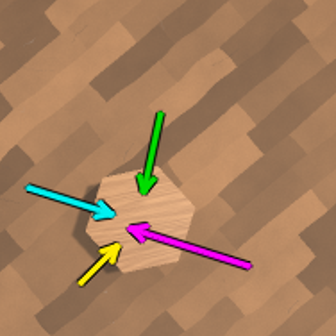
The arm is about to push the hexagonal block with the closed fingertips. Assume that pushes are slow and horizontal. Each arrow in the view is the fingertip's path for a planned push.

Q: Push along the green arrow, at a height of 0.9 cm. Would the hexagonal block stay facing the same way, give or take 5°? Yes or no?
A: Yes
